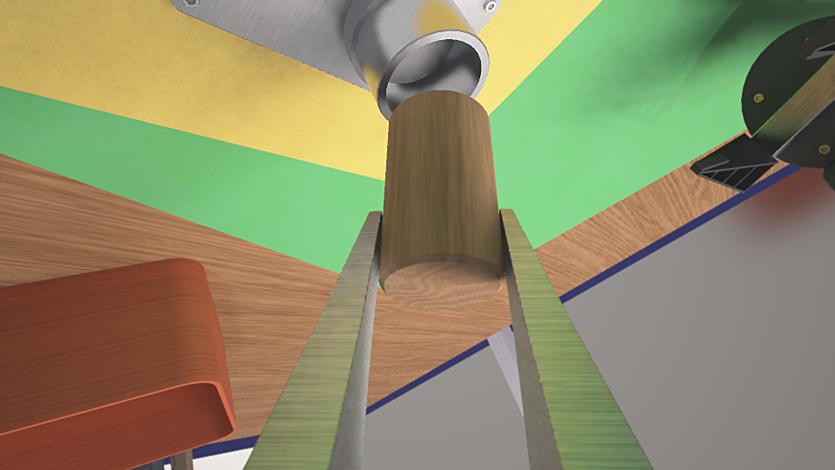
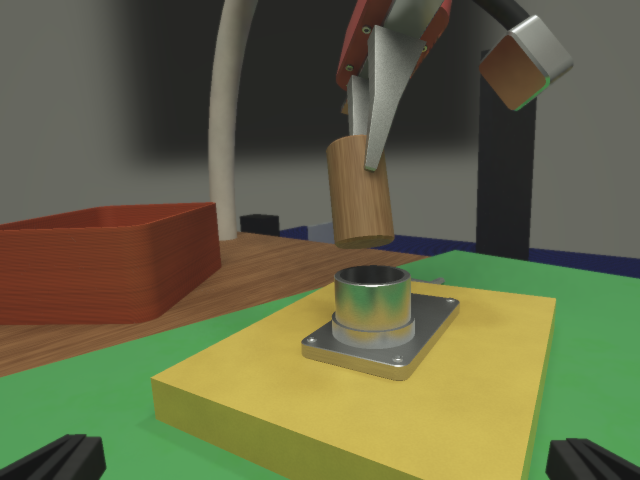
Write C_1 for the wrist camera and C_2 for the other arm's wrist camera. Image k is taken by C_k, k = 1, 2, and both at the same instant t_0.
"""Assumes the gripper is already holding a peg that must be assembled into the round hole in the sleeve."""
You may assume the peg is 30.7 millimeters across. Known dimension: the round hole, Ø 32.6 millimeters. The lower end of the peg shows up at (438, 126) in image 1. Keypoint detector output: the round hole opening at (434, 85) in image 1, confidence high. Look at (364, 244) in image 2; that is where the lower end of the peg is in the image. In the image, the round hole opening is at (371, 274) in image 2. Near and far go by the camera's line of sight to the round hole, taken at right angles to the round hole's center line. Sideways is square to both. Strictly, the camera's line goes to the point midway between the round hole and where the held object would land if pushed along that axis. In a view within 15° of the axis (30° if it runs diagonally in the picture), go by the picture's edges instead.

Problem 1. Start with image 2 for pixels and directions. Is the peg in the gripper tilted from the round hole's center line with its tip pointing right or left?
Right
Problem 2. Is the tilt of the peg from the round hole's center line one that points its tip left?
No
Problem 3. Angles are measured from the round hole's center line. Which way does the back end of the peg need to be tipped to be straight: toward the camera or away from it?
The back end needs to be tipped toward the camera.
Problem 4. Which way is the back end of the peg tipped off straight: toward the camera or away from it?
The back end is tipped away from the camera.
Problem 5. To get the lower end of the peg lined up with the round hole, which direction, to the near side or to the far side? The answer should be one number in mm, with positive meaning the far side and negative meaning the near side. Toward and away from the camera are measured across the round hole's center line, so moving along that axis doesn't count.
-3.7
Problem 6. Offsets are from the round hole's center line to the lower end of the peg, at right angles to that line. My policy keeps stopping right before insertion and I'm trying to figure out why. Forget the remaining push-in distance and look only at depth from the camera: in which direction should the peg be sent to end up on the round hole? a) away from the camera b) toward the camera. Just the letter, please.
b
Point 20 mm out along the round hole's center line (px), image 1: (459, 129)
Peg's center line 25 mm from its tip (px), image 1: (440, 192)
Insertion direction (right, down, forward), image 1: [-0.35, -0.80, 0.48]
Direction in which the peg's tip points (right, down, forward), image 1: [0.01, -0.85, 0.53]
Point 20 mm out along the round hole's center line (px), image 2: (371, 235)
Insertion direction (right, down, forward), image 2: [0.04, 0.98, 0.18]
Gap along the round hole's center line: 15.0 mm
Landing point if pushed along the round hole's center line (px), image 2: (365, 272)
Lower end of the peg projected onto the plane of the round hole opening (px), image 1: (421, 93)
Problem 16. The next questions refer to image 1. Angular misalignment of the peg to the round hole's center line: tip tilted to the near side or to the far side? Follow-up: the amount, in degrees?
10° to the far side
